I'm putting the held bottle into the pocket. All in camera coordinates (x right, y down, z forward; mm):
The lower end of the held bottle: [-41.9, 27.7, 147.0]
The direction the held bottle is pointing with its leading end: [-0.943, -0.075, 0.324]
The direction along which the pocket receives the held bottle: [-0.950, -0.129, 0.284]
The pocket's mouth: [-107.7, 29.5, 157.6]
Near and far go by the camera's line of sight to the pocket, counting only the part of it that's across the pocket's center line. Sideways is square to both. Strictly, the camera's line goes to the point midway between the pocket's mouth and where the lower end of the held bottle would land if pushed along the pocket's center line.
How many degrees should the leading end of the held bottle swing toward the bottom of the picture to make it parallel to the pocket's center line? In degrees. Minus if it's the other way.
-2.2
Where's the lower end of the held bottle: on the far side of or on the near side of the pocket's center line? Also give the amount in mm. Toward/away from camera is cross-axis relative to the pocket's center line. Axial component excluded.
4.8 mm to the far side
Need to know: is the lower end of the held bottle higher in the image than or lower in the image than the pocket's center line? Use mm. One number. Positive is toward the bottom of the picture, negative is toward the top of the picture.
-12.5
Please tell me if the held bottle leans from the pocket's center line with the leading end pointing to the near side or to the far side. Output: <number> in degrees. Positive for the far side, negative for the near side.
+3.2
